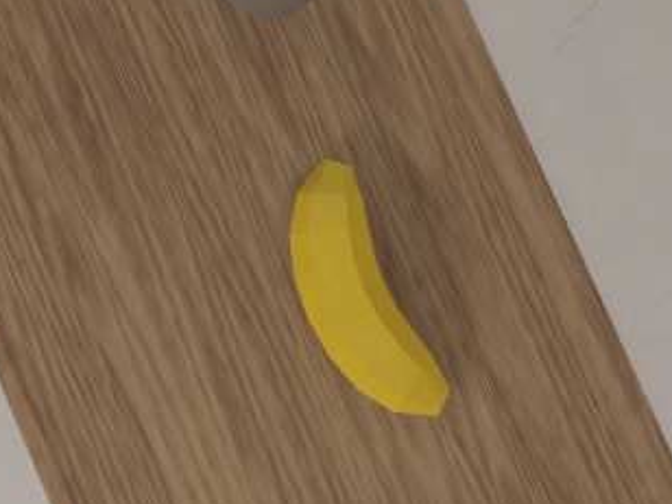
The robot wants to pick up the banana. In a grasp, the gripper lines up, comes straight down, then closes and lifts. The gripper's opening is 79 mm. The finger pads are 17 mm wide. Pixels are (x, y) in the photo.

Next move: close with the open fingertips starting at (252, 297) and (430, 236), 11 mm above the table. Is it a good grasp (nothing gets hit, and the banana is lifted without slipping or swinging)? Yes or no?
Yes
